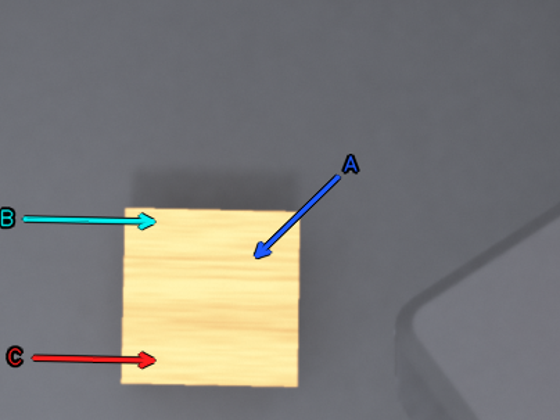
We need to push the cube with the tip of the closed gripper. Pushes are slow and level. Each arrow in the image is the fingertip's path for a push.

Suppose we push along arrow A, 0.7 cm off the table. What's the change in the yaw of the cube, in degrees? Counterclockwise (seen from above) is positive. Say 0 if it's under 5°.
0
